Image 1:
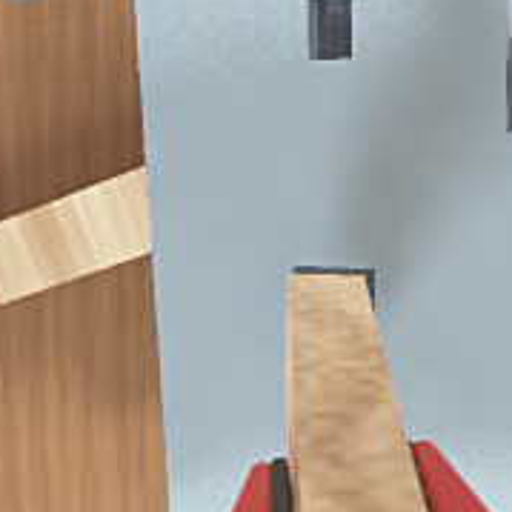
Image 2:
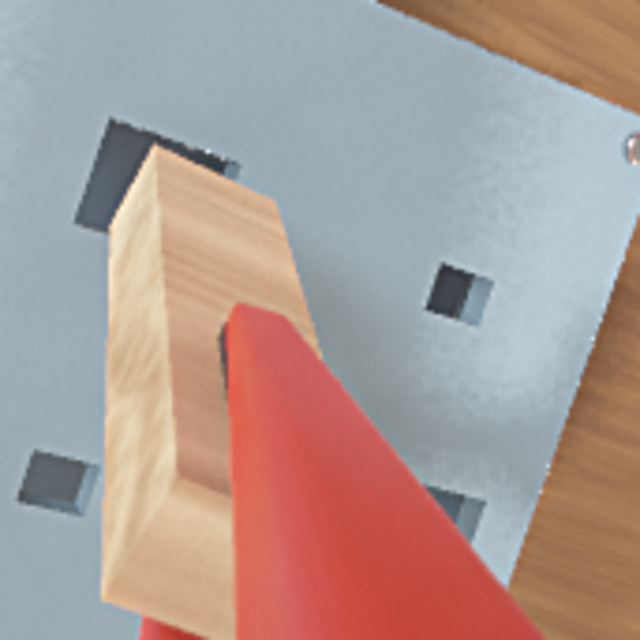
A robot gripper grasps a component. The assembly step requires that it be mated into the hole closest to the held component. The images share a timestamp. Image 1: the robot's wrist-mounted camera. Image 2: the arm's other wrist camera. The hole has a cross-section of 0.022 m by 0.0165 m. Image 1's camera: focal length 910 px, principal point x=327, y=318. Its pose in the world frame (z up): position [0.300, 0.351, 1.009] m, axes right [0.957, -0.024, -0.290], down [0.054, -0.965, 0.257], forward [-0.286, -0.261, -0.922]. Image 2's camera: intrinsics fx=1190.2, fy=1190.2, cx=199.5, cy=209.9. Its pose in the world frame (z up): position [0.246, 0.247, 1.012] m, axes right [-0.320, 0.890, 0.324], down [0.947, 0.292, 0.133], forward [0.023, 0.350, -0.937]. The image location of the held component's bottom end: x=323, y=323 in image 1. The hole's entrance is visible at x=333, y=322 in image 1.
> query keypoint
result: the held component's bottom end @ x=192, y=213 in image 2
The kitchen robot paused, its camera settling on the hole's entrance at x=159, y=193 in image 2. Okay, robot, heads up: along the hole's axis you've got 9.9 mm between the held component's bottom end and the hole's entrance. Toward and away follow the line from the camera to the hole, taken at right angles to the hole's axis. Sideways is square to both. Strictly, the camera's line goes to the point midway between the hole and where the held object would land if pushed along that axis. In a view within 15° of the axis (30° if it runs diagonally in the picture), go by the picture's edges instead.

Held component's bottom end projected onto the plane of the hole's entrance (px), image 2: x=171, y=204
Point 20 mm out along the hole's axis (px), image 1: x=301, y=351
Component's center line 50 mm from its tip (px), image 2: x=218, y=408
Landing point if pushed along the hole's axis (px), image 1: x=338, y=310
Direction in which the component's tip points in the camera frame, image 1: [-0.06, -0.40, 0.91]
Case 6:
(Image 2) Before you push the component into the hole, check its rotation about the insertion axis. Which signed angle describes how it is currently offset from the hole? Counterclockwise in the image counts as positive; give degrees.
-4.5°
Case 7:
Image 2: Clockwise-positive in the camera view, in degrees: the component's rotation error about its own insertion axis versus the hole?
4.5°
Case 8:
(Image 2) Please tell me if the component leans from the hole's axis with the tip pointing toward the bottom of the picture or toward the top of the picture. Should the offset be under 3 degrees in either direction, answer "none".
Up
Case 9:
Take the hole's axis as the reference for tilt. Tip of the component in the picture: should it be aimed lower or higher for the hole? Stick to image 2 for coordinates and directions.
lower
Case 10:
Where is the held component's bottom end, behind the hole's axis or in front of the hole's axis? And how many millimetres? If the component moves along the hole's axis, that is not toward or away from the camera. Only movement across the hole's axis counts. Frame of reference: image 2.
Behind, 2.5 mm
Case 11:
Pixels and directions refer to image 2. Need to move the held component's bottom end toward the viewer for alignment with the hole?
Yes
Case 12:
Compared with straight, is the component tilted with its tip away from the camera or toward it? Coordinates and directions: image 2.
It's tilted with its tip away from the camera.
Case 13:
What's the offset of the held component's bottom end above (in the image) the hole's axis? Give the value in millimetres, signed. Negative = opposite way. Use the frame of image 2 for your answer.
-0.8
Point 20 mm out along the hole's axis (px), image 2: x=202, y=211
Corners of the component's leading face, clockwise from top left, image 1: x=287, y=274, x=363, y=275, x=357, y=370, x=285, y=369
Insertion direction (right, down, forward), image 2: [-0.32, -0.13, 0.94]
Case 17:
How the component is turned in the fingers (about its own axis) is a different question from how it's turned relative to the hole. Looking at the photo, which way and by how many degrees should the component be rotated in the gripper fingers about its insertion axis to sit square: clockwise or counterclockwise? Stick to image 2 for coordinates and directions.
counterclockwise, 9.5°
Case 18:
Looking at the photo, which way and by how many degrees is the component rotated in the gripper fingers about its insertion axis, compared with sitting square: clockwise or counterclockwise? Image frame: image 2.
clockwise, 9.5°
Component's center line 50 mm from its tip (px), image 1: x=344, y=473
